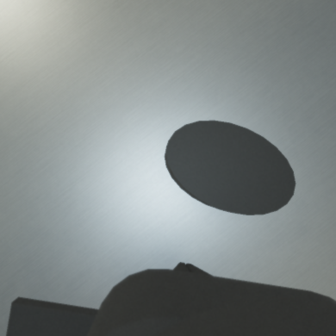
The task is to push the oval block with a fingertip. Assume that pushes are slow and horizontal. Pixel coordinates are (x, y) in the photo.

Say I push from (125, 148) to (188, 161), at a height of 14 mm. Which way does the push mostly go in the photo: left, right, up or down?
right

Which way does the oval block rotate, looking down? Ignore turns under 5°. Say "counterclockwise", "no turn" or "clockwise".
no turn
